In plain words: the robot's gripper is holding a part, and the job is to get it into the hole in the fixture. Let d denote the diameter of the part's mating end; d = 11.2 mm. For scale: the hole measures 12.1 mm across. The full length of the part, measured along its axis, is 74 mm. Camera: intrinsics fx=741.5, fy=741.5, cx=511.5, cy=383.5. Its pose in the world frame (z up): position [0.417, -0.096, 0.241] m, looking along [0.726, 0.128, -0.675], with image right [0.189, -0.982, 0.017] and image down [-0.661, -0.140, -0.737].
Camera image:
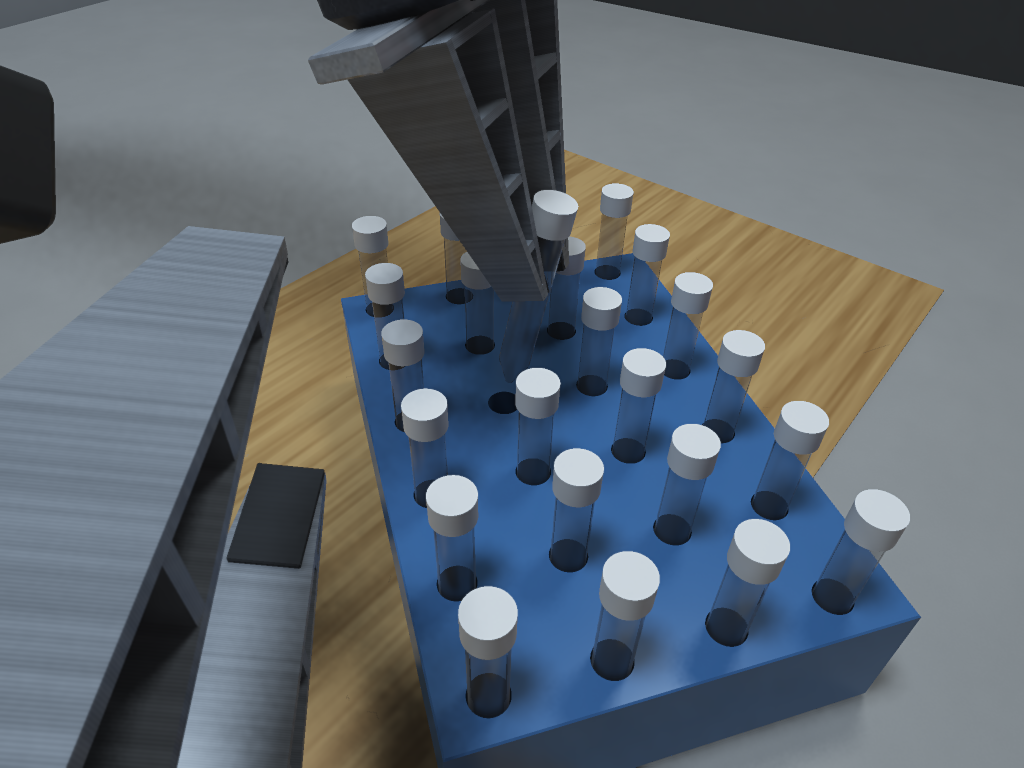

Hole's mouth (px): (504, 402)
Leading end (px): (509, 380)
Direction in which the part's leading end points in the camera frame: [-0.19, 0.71, 0.68]
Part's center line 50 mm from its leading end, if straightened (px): (511, 262)
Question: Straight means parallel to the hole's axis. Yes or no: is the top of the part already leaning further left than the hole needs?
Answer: no
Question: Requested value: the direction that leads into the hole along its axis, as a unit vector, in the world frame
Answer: [0.00, 0.00, -1.00]
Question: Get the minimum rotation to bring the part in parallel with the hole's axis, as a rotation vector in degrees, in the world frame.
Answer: [-10, 0, 0]
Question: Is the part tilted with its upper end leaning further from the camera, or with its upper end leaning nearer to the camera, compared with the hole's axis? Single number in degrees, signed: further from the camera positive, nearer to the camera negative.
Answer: -1
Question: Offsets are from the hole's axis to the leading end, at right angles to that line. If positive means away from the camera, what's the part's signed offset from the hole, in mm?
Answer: -0.9 mm
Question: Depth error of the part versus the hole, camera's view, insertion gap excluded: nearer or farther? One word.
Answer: nearer
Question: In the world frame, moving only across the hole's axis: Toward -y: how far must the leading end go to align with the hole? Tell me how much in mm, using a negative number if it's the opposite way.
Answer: -1.8
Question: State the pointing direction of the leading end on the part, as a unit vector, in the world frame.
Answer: [-0.01, 0.17, -0.98]
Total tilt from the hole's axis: 10°
